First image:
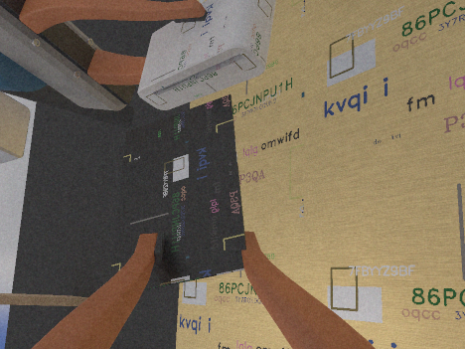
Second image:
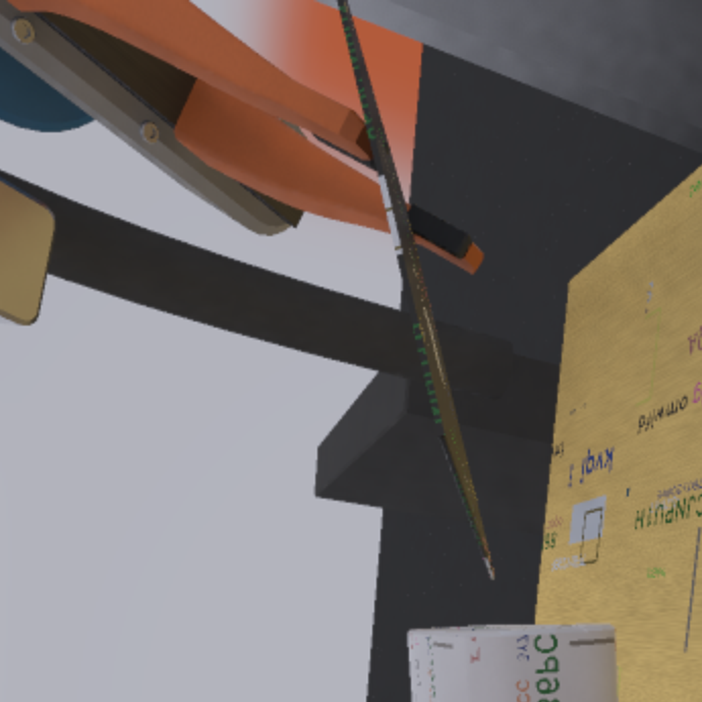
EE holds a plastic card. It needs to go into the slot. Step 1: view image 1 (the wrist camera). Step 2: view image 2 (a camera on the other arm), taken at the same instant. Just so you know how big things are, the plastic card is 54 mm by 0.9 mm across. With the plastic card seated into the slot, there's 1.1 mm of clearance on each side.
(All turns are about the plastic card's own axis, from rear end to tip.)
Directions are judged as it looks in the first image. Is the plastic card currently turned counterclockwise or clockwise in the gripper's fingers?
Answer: Counterclockwise
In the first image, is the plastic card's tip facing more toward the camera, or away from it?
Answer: Away
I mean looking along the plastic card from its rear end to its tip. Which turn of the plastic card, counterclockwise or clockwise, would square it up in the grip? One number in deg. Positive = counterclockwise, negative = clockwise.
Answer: -23
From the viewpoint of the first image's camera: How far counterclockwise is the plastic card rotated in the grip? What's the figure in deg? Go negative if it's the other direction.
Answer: 23
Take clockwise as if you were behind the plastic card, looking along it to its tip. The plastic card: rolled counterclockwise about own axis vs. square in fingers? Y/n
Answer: Yes
